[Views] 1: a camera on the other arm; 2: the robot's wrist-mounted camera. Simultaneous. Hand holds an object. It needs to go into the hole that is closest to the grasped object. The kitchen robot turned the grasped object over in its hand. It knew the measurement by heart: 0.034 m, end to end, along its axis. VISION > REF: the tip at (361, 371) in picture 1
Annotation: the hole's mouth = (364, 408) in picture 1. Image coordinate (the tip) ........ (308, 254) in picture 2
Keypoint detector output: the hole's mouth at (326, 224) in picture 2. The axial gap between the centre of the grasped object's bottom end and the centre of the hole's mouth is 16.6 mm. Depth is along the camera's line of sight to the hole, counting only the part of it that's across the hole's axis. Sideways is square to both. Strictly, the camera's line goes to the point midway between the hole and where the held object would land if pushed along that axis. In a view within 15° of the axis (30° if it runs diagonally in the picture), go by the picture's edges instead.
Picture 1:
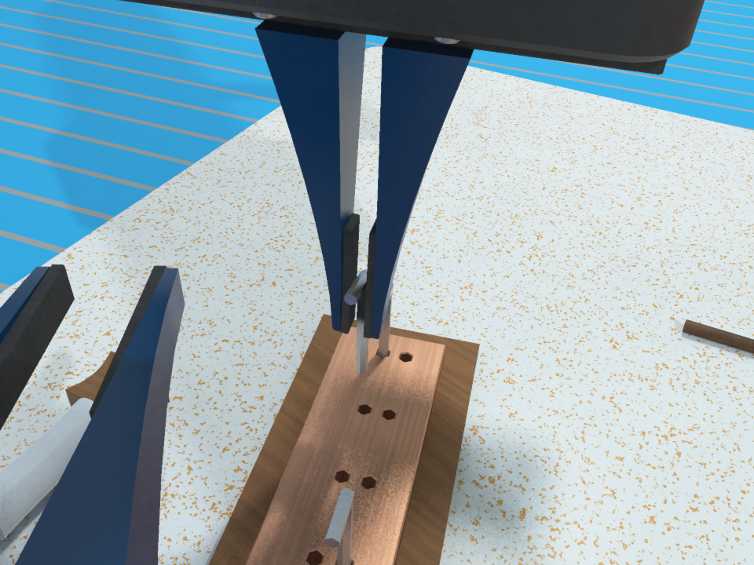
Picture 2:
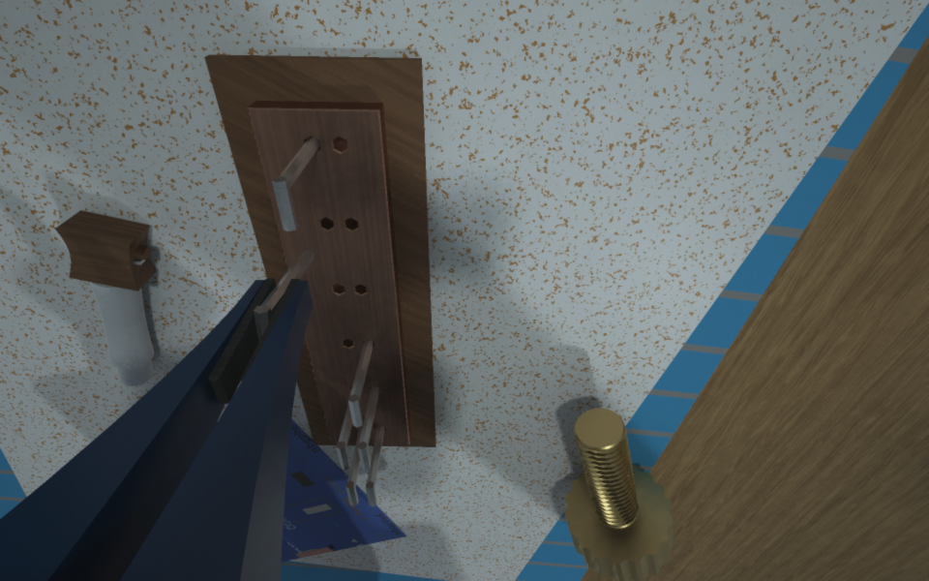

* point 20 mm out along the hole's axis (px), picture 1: (366, 362)
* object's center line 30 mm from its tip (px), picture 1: (363, 284)
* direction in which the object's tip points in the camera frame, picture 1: [-0.03, 0.85, 0.53]
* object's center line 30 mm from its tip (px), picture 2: (266, 311)
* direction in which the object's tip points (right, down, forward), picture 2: [0.05, -0.50, 0.86]
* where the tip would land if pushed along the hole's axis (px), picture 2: (323, 226)
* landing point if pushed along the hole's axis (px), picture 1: (360, 409)
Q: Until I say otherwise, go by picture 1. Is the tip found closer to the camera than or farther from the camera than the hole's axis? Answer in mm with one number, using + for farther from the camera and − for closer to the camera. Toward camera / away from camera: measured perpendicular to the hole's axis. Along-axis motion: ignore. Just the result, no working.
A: -0.4
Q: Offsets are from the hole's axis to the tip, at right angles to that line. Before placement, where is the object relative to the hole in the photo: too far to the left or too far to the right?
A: It's too far to the left.
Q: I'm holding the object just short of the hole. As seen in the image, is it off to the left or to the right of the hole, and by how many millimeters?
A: To the left, 1.3 mm
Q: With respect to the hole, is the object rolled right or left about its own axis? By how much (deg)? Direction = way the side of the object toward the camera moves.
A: left, 4°
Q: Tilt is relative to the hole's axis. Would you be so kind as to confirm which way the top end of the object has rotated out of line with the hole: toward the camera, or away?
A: Away
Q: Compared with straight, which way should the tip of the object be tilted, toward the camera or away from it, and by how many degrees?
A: Away from the camera, 7°
